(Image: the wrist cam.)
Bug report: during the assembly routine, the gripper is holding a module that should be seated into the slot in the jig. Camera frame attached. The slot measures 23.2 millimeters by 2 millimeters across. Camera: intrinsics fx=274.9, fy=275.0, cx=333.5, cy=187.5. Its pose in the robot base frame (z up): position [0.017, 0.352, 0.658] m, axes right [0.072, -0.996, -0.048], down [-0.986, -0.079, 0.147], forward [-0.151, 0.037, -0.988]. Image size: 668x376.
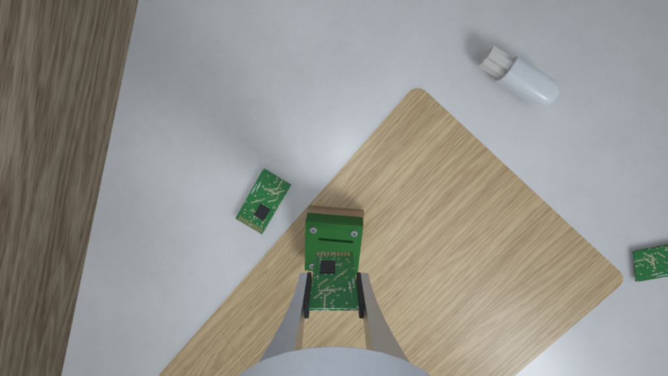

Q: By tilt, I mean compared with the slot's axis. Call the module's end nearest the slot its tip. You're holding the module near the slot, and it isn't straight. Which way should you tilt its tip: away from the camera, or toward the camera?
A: toward
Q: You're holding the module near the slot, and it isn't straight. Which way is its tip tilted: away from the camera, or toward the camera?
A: away
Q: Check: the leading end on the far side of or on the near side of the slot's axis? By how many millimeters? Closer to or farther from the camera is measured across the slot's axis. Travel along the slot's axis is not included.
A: 4.0 mm to the near side
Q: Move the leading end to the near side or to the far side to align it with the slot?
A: far side
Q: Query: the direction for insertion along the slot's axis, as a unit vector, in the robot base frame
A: [0.29, 0.00, -0.96]
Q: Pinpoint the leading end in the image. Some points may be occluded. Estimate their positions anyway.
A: x=334, y=252
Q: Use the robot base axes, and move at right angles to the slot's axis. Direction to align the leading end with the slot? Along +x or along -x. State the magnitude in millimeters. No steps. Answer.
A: 3.8 mm -x
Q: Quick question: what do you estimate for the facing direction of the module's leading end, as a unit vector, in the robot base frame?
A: [0.24, 0.06, -0.97]
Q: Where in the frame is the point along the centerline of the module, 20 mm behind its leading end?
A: x=334, y=275
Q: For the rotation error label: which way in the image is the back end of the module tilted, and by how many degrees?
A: Right, 4°
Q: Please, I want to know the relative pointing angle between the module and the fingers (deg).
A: 0
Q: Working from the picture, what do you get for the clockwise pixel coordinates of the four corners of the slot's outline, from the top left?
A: x=318, y=238, x=353, y=241, x=352, y=243, x=317, y=240
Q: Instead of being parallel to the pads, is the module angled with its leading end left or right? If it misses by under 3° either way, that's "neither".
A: neither
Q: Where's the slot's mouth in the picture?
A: x=335, y=240
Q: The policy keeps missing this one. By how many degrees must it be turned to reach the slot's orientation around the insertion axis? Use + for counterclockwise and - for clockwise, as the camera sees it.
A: -3°
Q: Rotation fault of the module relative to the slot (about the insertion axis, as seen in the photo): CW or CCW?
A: CCW
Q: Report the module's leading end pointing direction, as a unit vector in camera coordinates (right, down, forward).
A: [0.00, -0.38, 0.92]
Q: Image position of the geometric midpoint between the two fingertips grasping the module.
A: x=334, y=279
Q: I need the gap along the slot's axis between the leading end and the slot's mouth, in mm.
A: 17.1
